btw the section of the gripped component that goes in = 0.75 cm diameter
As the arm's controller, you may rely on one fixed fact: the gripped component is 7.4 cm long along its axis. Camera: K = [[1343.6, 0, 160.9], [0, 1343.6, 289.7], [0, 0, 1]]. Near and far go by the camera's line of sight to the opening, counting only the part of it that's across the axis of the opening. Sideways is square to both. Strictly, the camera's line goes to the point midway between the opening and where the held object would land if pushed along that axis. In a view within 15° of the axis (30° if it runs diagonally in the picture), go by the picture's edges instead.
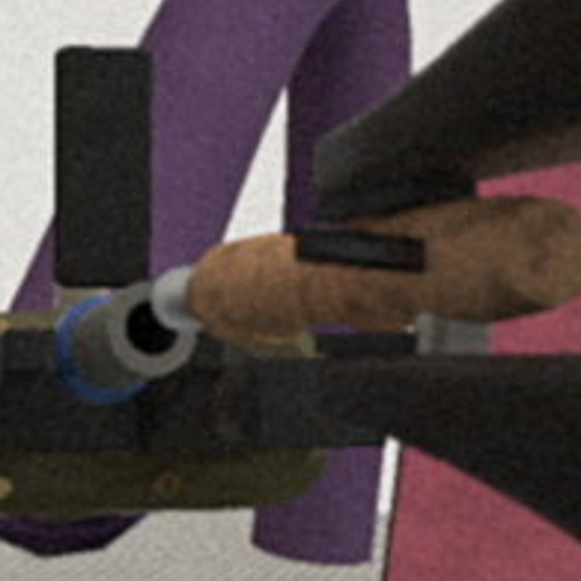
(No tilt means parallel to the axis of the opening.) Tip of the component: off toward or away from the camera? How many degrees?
Away, 3°
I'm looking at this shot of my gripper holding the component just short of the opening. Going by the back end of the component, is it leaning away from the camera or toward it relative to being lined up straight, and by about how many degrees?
Toward the camera, 3°
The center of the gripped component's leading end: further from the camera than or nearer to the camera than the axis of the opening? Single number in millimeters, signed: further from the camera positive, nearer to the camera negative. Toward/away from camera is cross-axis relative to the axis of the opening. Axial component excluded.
-4
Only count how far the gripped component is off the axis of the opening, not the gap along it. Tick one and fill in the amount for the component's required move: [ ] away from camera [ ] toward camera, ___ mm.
Away from camera, 4 mm
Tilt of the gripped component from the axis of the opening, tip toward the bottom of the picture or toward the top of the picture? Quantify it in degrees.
6 degrees up
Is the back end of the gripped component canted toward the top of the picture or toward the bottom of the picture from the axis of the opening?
down
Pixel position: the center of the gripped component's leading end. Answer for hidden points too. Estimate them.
[178, 299]
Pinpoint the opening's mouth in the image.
[151, 328]
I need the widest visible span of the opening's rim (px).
58
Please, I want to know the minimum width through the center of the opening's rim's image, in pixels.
54
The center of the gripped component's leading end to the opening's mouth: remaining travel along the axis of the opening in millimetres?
23 mm
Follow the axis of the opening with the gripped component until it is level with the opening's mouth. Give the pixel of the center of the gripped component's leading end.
[120, 327]
